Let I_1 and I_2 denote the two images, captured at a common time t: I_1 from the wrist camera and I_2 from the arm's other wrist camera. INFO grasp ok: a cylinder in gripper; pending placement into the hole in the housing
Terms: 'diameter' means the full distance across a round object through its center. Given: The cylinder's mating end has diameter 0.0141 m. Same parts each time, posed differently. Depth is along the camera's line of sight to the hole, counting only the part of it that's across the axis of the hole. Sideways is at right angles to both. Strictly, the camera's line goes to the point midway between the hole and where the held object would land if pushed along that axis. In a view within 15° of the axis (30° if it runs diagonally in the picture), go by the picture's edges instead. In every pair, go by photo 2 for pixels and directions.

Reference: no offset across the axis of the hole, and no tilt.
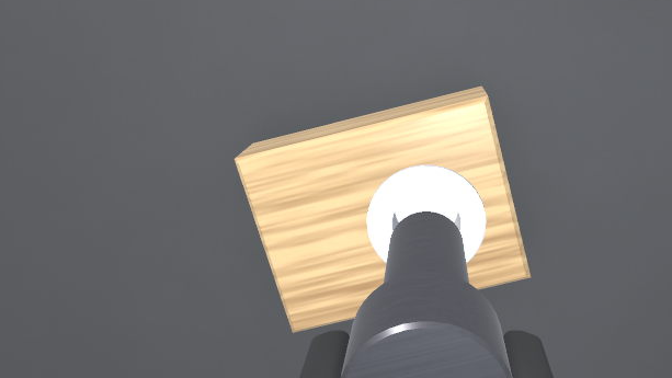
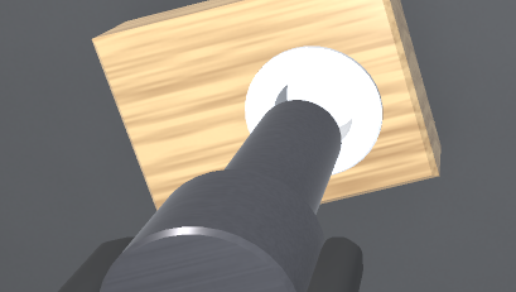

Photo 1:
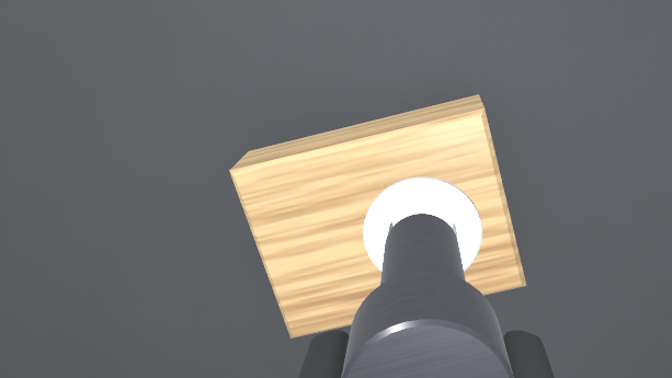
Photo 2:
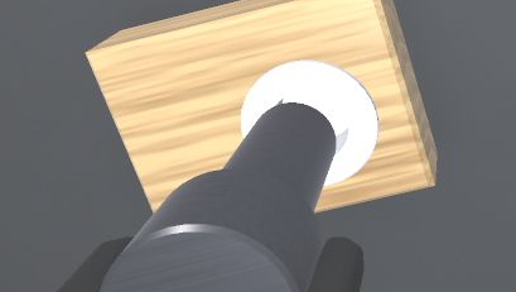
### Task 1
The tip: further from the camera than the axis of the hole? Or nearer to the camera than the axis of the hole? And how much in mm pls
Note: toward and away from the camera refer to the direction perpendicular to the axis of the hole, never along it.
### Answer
nearer, 2.1 mm

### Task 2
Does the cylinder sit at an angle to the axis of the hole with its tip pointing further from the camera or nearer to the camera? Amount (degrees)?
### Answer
further, 4 degrees
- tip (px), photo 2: (293, 142)

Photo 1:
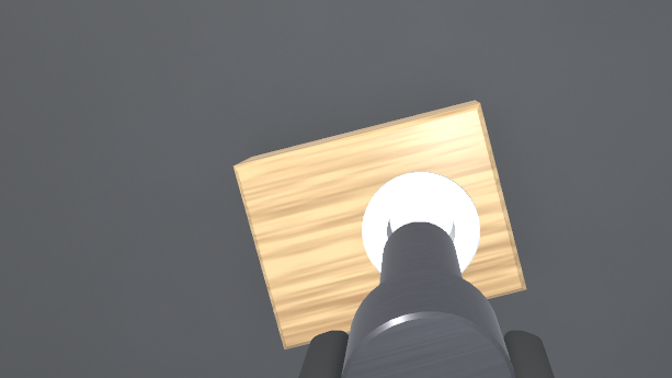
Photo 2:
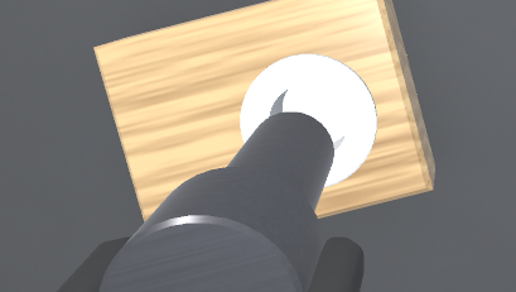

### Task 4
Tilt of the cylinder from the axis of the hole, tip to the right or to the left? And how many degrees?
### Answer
left, 2 degrees

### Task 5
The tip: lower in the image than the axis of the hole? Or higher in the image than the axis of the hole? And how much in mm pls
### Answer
lower, 1.7 mm

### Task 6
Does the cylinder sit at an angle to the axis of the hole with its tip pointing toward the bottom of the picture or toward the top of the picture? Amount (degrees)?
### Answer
up, 3 degrees
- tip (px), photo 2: (291, 152)

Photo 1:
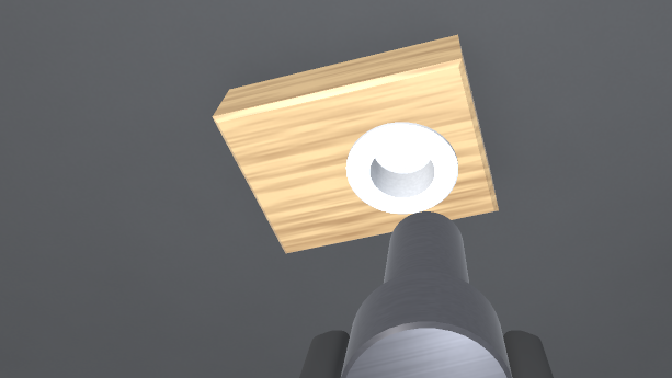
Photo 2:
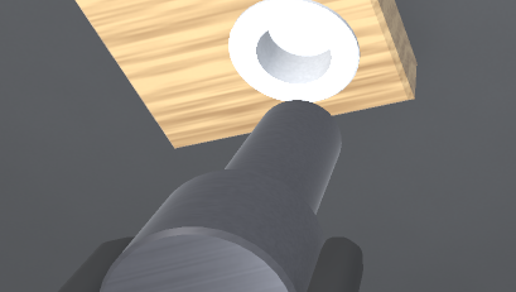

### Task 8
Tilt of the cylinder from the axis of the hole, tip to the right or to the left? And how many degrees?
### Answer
right, 7 degrees

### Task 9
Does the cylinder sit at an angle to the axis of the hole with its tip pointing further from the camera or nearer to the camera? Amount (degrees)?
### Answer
further, 18 degrees
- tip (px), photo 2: (299, 140)
